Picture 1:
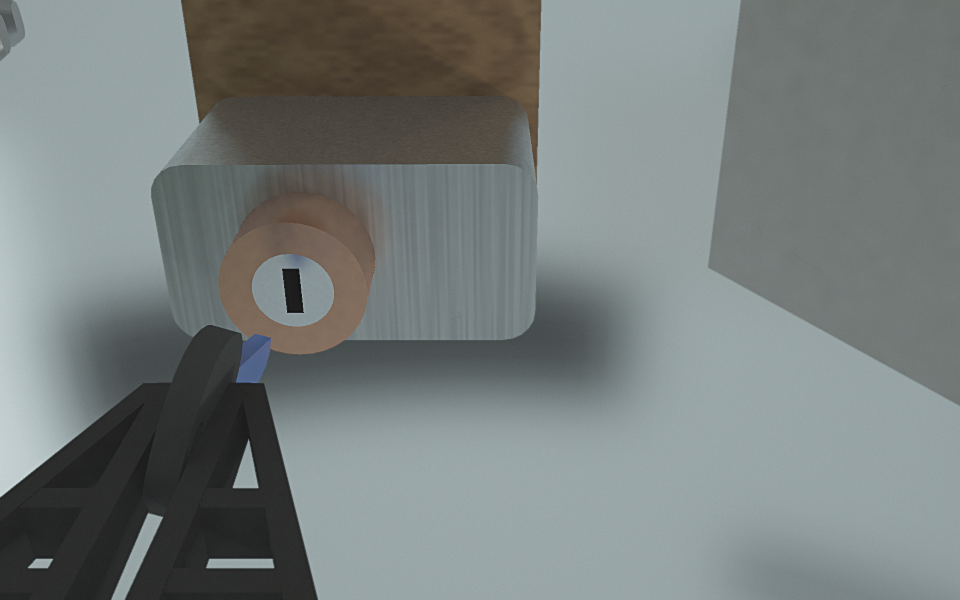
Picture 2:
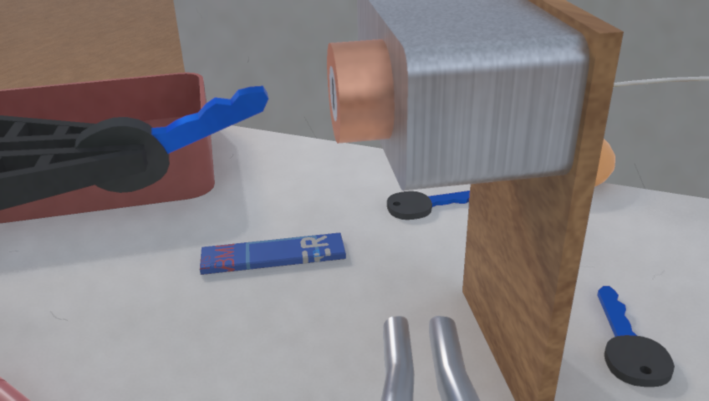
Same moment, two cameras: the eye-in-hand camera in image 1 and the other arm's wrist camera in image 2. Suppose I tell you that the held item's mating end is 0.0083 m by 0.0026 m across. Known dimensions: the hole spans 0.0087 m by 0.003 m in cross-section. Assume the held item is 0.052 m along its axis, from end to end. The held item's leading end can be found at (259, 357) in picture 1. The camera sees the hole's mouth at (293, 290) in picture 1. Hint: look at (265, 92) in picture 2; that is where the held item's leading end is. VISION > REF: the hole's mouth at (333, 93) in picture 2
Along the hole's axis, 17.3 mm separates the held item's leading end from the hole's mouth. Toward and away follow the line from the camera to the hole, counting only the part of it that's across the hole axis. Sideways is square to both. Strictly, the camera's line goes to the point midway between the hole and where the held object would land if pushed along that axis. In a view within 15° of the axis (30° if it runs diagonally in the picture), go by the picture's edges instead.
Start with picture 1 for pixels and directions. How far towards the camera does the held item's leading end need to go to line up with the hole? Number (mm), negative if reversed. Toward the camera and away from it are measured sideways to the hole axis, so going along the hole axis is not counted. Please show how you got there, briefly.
Picture 1: tip at (259, 357), hole at (293, 290)
Picture 2: tip at (265, 92), hole at (333, 93)
Let g be the gap along the axis, d the offset away from picture 1's camera, and s the offset to the right in picture 1
s ≈ -1.2 mm
In picture 1 it looks 11.8 mm out along the axis: 0.5 g + 0.87 d + 0.01 s = 11.8
In picture 2 it looks 16.9 mm out along the axis: 0.99 g - 0.07 d + 0.07 s = 16.9
Solving: g = 17.4 mm, d = 3.6 mm
So: 3.6

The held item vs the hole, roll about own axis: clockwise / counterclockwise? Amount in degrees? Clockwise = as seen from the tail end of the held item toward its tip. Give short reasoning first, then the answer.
Across its tip, its midline runs from (252, 355) to (267, 359)
Matched to the hole, that would run from (251, 357) to (267, 357)
So it's rolled about 17° clockwise
So: clockwise, 17°

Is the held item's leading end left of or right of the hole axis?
left

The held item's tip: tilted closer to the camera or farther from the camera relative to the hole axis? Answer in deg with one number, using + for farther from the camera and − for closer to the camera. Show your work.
Tip at (259, 357)
50 mm back along its center line: (175, 440)
If it were straight, that would be at (170, 589)
The difference has a component of 120.1 px closer to the camera
At about 6.74 px/mm, that's 120.1 / 6.74 = 17.8 mm
Its tail end leans asin(17.8 / 50) = 21° that way, so its tip points farther from the camera
So: 21

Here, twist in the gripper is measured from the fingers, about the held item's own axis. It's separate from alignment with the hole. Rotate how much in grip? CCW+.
+17°

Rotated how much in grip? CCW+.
-17°

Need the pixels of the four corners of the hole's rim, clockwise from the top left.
(282, 268), (299, 268), (303, 312), (287, 312)

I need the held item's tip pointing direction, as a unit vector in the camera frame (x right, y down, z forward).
[-0.04, -0.12, 0.99]

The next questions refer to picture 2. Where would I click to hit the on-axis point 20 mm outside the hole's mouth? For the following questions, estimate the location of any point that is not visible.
(256, 100)

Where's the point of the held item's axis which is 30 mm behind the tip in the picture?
(160, 139)

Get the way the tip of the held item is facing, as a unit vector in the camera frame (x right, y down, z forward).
[0.92, -0.38, -0.11]

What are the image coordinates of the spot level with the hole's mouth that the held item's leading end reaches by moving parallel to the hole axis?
(334, 86)

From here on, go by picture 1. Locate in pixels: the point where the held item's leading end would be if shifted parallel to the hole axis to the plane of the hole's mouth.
(280, 305)

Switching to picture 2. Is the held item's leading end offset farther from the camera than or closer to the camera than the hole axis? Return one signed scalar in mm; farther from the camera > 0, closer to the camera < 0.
-3.4

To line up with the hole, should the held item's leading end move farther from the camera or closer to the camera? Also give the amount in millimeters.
farther, 3.4 mm
